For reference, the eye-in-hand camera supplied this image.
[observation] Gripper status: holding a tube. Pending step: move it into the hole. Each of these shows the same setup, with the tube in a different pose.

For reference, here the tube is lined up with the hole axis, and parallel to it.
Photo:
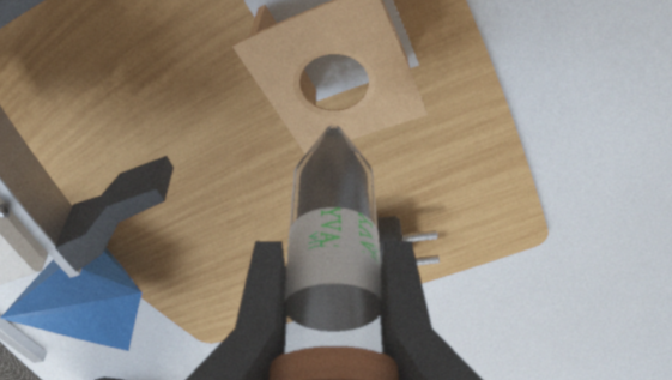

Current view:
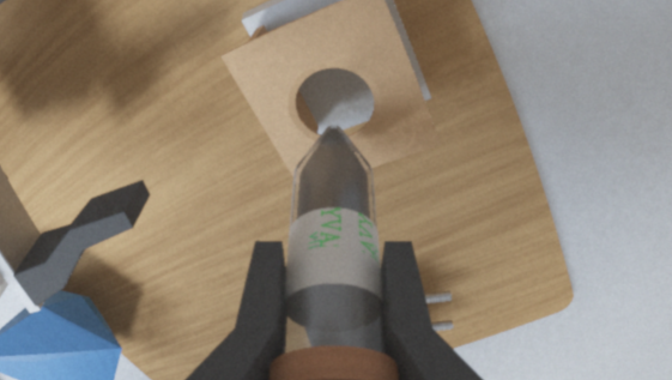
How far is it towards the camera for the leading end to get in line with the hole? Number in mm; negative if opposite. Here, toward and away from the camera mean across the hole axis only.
7
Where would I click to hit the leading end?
[333, 132]

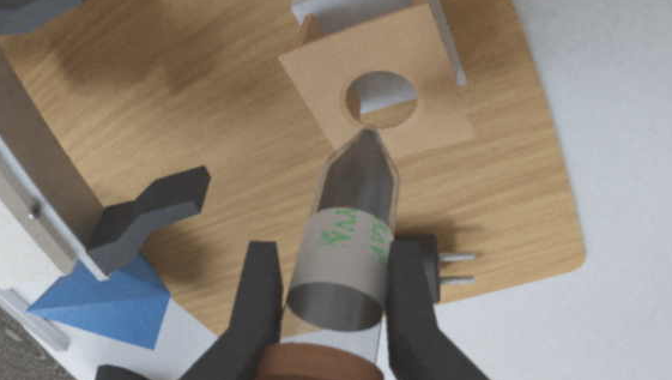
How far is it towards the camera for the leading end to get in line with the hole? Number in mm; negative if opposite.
-1
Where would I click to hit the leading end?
[369, 133]

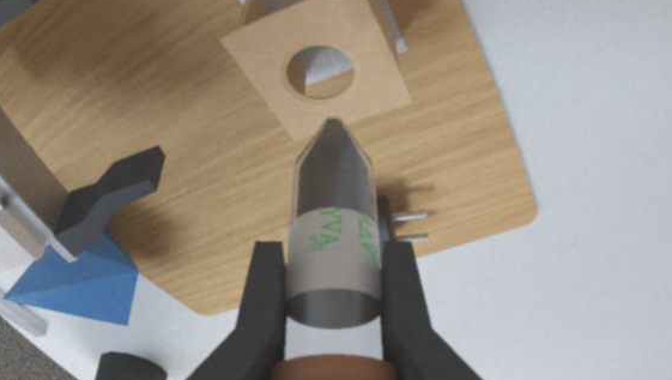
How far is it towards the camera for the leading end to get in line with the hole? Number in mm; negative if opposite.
-5
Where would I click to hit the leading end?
[333, 122]

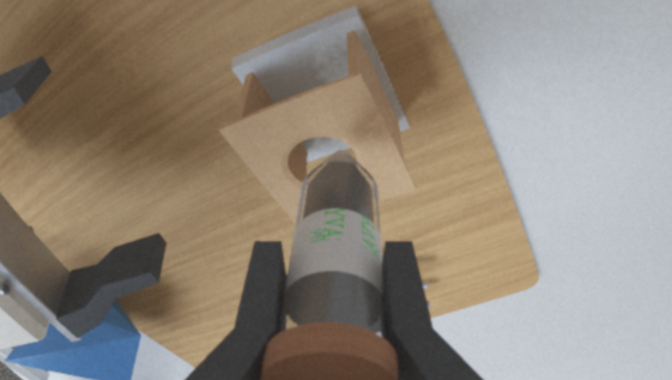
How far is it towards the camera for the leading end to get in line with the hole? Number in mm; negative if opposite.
-10
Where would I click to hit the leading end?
[341, 157]

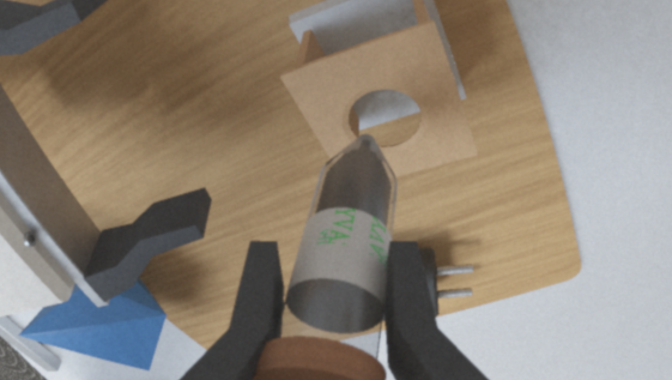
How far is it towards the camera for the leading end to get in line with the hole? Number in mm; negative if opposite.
-2
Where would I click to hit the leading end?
[366, 141]

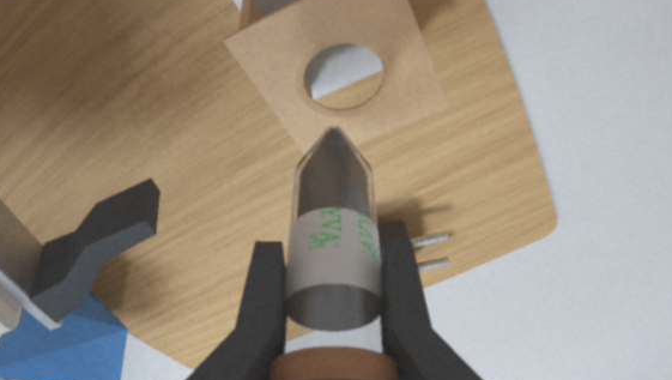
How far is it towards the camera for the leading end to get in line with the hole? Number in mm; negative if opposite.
13
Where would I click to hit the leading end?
[333, 132]

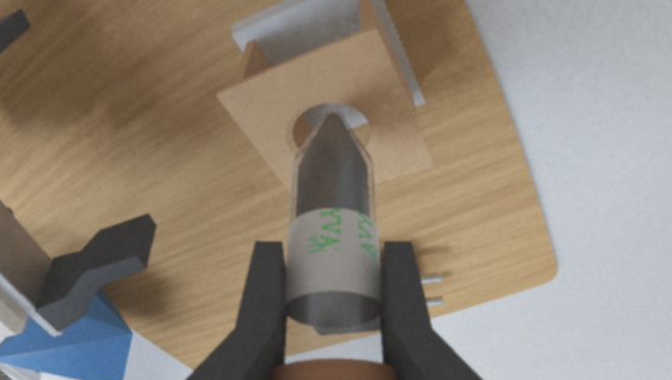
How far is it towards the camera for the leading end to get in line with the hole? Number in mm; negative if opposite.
-8
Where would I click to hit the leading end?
[333, 116]
